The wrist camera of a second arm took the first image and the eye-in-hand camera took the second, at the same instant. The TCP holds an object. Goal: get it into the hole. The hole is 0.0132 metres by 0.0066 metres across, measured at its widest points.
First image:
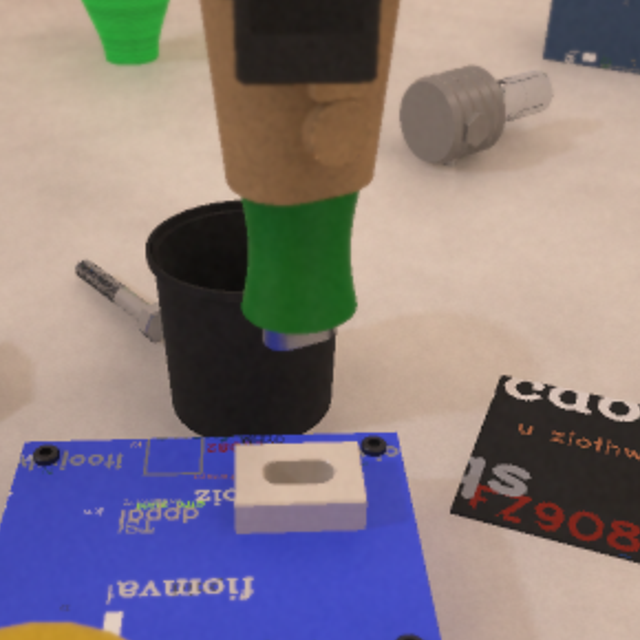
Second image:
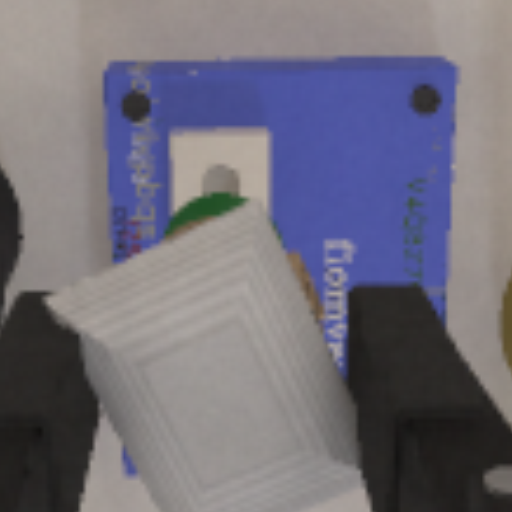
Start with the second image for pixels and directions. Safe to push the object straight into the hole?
No. Roll the object 24° clockwise, as seen from its rear end. Then guide it straight in.
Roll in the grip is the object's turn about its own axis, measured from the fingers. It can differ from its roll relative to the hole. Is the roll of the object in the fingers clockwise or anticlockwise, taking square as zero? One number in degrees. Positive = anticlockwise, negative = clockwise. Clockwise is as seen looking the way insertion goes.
24
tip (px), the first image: (299,336)
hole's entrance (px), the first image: (298,471)
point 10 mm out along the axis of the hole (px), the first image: (298,428)
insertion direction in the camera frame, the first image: [0.00, 0.81, 0.59]
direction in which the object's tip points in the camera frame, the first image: [0.00, 0.82, 0.58]
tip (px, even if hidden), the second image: (223,245)
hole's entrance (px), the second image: (220,203)
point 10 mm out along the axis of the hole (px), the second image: (221,216)
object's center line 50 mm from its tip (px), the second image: (221,355)
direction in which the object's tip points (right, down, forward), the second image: [0.00, -0.37, 0.93]
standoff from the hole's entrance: 29.5 mm
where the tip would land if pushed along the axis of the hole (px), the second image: (221,203)
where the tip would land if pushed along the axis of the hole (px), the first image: (298,471)
